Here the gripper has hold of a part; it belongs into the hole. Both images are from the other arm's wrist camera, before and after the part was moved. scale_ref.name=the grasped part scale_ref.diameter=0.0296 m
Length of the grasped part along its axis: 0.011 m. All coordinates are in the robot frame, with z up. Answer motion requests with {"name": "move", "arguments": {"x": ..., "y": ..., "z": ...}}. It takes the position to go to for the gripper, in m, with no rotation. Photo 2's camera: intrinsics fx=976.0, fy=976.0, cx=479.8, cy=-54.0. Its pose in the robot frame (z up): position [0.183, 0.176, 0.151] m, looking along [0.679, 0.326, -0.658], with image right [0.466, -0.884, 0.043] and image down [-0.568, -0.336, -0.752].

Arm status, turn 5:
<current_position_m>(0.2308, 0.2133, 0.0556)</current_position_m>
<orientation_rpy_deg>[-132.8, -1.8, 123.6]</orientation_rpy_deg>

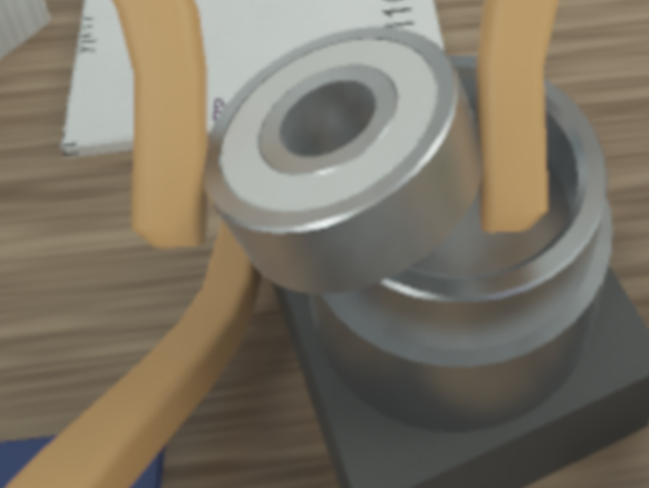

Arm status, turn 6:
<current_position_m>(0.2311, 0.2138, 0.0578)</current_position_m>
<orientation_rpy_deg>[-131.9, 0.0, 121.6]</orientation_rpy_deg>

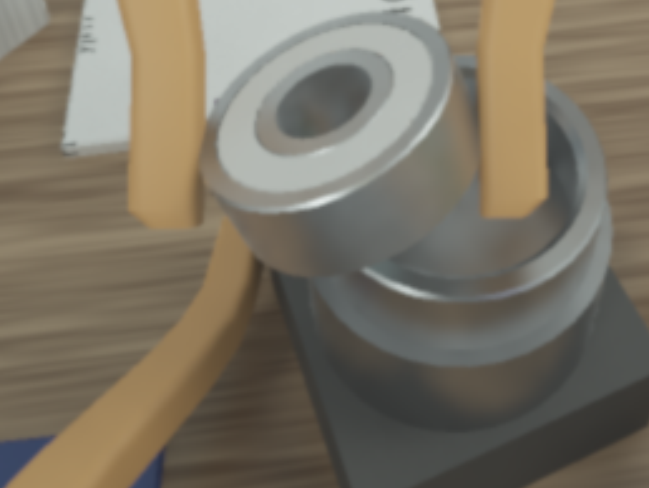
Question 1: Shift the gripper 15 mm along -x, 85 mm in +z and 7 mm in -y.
{"name": "move", "arguments": {"x": 0.2161, "y": 0.2068, "z": 0.1428}}
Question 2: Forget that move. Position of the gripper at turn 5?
(0.2308, 0.2133, 0.0556)
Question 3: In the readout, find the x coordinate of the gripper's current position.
0.2311
